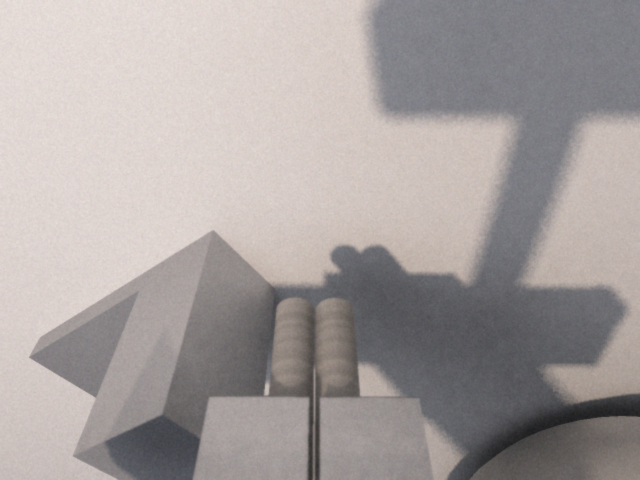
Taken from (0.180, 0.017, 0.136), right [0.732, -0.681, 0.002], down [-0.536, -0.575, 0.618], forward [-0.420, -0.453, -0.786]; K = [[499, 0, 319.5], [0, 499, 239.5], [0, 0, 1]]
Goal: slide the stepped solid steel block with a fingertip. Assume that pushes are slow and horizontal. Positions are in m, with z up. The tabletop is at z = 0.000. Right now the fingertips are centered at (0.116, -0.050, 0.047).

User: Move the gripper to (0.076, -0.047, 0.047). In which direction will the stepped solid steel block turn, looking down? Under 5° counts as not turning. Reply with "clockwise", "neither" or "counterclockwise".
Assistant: neither
